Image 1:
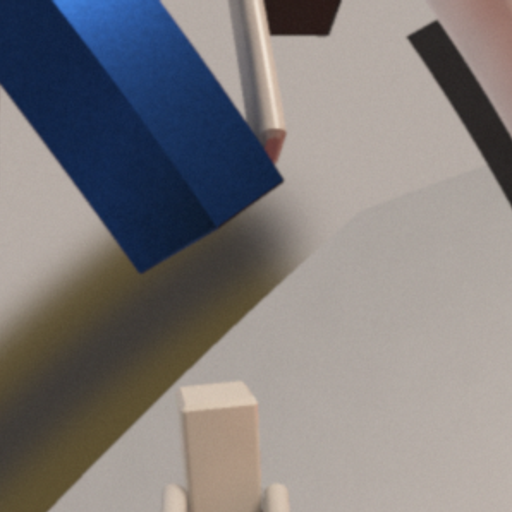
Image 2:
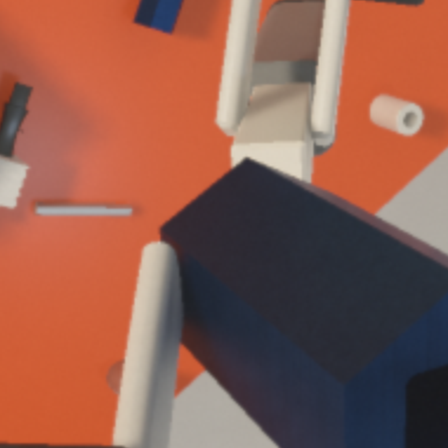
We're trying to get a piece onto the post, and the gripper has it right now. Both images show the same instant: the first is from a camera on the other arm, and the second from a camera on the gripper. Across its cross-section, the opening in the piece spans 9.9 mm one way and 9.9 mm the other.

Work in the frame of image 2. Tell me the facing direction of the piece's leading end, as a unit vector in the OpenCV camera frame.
[-0.50, -0.32, 0.81]
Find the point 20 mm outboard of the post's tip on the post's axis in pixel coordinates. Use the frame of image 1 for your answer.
x=203, y=235
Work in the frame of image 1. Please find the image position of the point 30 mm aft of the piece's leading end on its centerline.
x=69, y=33
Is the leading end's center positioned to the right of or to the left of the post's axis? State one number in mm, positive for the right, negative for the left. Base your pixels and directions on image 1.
0.6
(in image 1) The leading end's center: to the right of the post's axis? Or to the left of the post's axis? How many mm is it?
Right, 0.6 mm
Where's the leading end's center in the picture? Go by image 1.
x=208, y=225
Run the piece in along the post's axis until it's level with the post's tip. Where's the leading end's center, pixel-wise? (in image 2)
x=264, y=195
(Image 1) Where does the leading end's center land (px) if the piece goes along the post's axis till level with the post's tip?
x=219, y=387
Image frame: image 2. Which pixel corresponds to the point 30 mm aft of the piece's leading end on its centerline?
x=406, y=376
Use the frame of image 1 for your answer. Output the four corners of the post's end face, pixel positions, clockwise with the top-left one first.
x=180, y=387, x=240, y=381, x=251, y=397, x=185, y=404
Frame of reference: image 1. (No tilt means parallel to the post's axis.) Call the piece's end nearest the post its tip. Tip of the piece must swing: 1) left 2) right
1
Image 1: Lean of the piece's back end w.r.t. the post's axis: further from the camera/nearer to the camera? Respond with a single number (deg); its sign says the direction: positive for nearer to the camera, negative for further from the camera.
3
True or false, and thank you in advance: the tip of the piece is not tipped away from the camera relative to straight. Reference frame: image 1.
False
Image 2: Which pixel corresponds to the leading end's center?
x=250, y=259
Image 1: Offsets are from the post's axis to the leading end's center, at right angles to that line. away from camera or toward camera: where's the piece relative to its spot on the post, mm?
away from camera, 2.2 mm
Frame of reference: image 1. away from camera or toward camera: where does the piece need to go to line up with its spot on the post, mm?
toward camera, 2.2 mm
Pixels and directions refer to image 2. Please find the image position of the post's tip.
x=270, y=179
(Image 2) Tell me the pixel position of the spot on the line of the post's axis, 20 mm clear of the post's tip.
x=258, y=237
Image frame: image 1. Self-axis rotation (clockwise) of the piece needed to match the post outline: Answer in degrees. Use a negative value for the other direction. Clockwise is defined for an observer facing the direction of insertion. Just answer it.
-2
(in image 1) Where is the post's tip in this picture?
x=214, y=392
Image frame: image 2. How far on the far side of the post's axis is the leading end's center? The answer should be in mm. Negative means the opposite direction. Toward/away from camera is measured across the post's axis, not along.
2.2
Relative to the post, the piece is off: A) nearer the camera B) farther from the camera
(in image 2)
B
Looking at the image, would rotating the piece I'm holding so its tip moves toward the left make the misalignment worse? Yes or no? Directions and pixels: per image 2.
Yes
